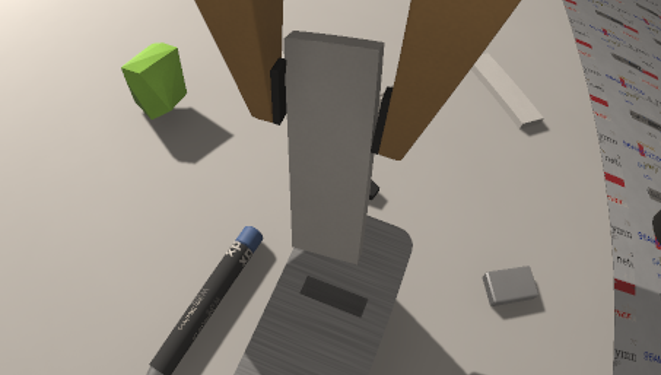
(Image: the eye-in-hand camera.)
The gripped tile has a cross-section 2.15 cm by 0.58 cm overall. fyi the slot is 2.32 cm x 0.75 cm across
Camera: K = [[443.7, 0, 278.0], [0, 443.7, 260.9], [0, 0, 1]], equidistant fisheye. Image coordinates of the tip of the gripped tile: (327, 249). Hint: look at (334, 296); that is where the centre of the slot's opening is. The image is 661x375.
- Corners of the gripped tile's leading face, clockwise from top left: (298, 235), (362, 252), (357, 265), (292, 247)
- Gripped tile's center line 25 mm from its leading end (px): (329, 188)
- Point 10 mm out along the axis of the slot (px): (336, 286)
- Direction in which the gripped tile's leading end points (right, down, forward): [0.05, 0.66, 0.75]
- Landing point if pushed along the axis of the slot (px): (323, 274)
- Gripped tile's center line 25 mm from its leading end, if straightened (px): (333, 208)
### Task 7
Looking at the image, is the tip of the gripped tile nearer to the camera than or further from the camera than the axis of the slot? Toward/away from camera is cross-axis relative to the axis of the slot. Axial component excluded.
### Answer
Further
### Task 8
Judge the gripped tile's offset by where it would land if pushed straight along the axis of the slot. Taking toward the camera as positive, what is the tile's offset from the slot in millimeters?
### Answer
-7.3 mm
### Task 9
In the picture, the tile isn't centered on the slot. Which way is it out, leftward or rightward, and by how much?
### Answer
Leftward, 5.3 mm
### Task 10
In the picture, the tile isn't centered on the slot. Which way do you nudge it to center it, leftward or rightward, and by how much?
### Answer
Rightward, 5.3 mm
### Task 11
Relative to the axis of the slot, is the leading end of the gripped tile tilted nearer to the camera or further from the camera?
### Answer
Nearer
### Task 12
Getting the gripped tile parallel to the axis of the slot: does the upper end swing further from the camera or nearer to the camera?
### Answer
Nearer
